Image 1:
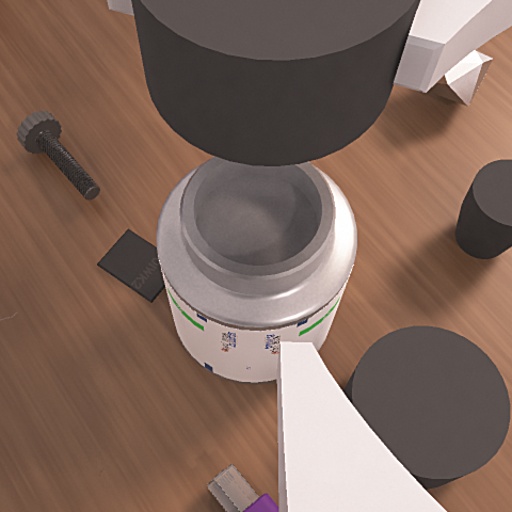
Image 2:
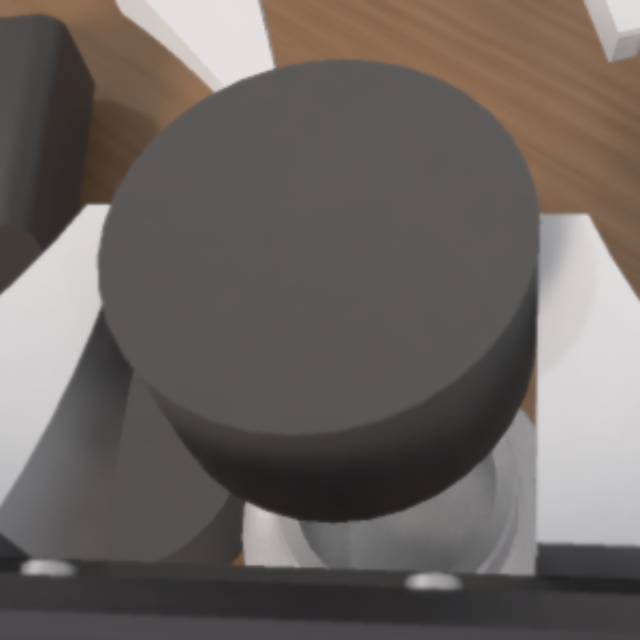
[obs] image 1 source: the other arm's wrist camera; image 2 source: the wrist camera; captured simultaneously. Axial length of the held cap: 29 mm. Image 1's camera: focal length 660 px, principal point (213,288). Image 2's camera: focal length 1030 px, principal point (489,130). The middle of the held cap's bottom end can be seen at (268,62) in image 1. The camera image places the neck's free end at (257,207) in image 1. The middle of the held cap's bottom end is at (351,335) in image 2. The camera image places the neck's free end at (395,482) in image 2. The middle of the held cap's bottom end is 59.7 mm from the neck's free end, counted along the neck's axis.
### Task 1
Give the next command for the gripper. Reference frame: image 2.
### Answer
Move the held cap 0.7 mm to the right. Then push it straight on.
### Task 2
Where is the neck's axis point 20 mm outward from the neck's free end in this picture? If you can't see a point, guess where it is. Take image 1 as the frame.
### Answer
(259,169)
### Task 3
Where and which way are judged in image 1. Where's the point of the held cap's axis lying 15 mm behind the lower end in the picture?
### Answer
(272,6)
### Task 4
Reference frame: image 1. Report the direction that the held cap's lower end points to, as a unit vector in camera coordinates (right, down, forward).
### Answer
[0.03, 0.40, 0.92]
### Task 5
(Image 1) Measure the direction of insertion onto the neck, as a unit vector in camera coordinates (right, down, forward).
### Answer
[0.03, 0.40, 0.92]
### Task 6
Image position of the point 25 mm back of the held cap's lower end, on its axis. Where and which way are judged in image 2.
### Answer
(325,240)
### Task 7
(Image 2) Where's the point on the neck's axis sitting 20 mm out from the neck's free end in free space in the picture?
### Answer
(384,441)
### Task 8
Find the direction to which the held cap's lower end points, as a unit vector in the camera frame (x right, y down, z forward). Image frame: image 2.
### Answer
[0.02, 0.62, 0.79]
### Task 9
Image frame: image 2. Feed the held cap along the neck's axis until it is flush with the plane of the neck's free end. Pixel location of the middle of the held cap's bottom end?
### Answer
(392,482)
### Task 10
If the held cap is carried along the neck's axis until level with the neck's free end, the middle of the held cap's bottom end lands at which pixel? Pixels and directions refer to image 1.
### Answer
(259,207)
